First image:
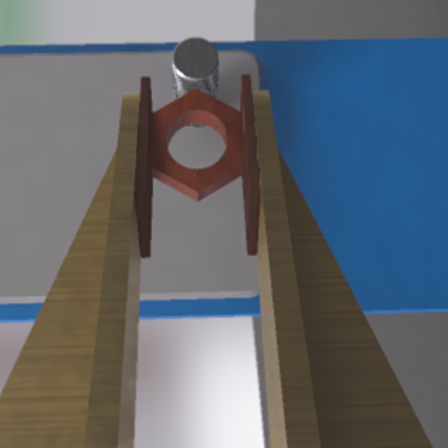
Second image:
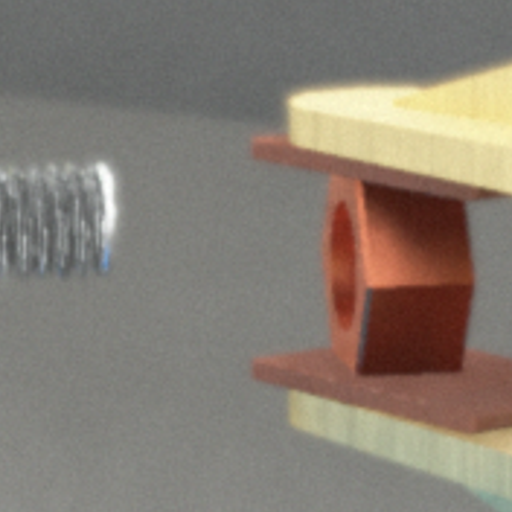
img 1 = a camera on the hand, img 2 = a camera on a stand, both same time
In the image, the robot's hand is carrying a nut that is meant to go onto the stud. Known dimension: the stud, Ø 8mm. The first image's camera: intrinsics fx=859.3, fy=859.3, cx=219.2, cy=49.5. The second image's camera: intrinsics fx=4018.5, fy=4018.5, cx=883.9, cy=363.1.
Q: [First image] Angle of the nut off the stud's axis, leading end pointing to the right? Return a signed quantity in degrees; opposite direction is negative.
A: 0.0
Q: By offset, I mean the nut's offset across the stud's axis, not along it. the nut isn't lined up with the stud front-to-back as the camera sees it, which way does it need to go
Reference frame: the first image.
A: back, away from the camera
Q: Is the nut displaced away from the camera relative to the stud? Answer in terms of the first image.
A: No
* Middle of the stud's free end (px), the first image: (195, 57)
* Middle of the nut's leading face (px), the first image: (197, 151)
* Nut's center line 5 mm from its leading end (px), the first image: (196, 142)
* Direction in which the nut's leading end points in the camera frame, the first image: [-0.02, 0.37, 0.93]
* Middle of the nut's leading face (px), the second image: (343, 266)
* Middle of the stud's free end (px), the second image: (107, 221)
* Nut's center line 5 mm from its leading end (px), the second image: (421, 263)
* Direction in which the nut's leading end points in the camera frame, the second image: [-0.94, 0.04, -0.33]
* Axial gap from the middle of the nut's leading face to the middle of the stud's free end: 12.0 mm
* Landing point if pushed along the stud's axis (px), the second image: (152, 271)
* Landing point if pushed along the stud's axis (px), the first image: (197, 171)
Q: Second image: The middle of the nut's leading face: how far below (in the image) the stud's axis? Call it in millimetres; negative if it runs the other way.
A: +3.3
